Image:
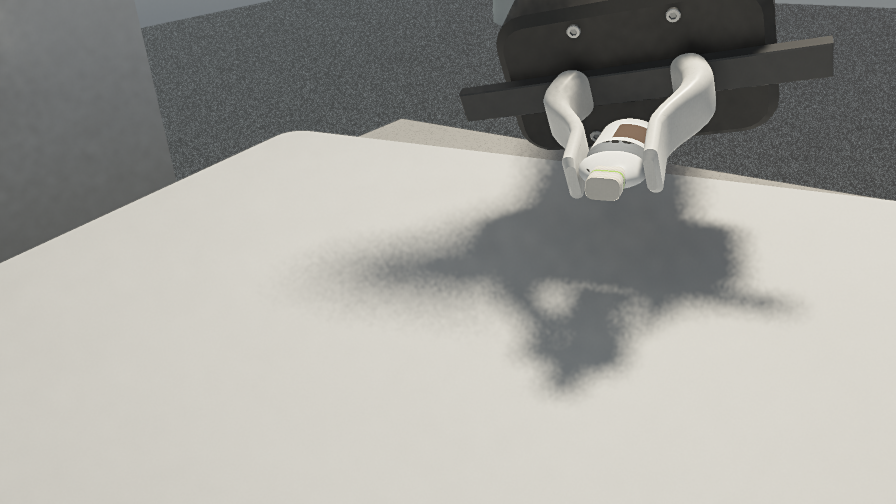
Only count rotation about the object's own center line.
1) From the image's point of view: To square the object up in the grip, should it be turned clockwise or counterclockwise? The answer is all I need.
Counterclockwise
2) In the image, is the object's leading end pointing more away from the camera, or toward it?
Toward
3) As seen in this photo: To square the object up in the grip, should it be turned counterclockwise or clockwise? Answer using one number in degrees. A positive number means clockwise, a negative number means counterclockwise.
-9
